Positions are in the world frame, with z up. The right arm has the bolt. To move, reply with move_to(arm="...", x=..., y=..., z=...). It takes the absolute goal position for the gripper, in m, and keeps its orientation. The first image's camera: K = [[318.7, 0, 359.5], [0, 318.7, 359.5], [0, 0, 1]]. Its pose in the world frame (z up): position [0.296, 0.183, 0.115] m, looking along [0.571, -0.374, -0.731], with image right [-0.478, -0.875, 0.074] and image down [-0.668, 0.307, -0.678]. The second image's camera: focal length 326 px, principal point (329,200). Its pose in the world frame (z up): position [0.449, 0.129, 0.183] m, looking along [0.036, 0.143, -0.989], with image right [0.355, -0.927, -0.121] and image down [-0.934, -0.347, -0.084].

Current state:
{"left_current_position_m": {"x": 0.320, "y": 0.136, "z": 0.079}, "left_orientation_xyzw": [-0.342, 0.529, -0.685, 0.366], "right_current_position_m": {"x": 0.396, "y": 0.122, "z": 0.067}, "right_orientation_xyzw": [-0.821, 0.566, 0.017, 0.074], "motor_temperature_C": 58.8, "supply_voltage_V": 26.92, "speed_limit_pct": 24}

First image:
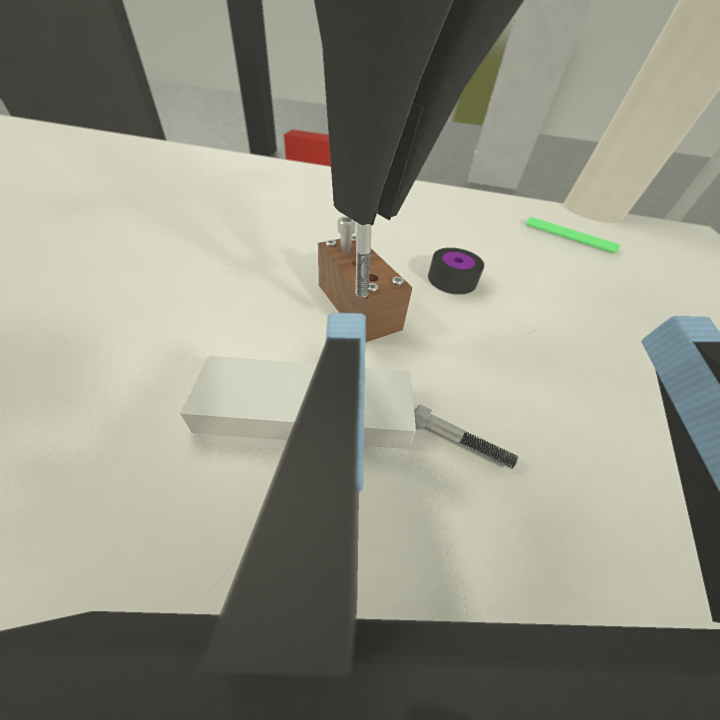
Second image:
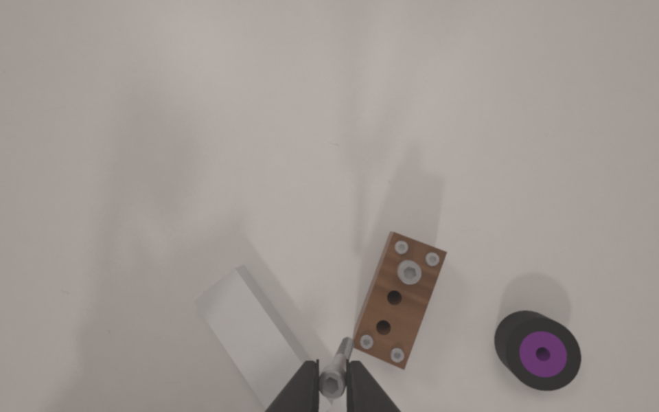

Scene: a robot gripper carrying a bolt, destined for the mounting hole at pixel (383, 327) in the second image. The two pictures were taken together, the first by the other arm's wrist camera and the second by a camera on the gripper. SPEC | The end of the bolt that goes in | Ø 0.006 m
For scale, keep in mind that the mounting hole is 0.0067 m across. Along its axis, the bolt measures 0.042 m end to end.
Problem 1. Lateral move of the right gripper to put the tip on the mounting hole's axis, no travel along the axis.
move_to(arm="right", x=0.408, y=0.109, z=0.067)
